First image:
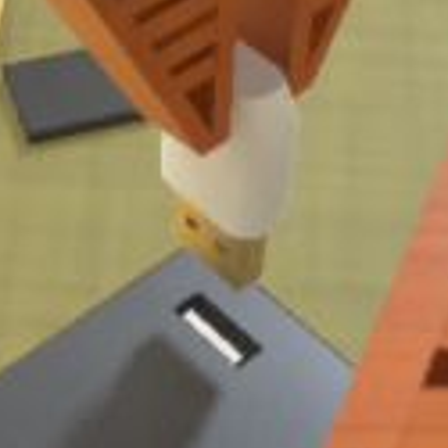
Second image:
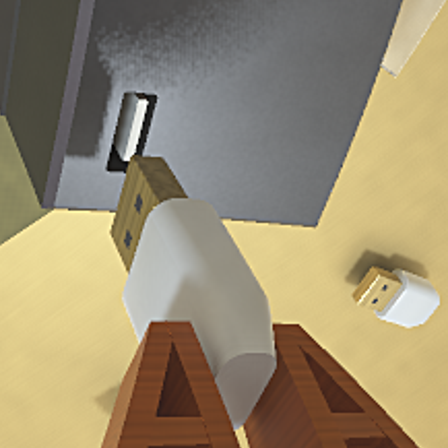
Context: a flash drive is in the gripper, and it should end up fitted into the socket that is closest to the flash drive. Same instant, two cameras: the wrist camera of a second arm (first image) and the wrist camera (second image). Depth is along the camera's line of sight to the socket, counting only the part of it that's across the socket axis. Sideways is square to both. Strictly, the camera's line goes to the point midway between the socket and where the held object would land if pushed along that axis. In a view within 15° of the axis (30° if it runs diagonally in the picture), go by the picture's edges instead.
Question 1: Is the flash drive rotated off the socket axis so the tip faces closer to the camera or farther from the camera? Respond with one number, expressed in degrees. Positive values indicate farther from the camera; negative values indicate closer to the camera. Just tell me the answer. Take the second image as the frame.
0

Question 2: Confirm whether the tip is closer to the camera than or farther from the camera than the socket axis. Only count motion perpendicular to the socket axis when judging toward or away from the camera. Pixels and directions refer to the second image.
Farther

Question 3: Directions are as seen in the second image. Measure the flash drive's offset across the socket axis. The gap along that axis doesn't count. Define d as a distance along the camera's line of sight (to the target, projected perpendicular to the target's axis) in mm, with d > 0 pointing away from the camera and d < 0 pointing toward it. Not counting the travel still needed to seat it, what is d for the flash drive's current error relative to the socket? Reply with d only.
1.2

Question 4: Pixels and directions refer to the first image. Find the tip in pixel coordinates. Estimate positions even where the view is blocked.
(216, 256)

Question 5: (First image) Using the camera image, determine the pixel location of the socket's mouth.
(217, 328)

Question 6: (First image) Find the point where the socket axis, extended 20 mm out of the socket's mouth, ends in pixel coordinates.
(228, 228)

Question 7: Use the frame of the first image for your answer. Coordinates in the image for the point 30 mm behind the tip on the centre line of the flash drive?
(232, 84)

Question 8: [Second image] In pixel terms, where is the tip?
(135, 195)

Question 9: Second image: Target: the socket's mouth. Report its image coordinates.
(131, 133)

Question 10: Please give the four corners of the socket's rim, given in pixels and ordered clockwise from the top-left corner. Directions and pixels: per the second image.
(124, 91), (158, 94), (137, 173), (105, 171)

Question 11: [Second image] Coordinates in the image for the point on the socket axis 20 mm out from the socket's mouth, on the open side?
(184, 221)

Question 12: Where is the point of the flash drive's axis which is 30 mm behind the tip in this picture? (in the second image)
(222, 372)

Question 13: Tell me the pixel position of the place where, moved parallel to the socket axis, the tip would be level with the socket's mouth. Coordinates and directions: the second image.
(112, 153)

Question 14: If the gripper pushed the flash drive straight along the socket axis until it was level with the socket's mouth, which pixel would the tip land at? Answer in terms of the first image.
(211, 305)

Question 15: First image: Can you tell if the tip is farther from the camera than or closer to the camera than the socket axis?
Farther
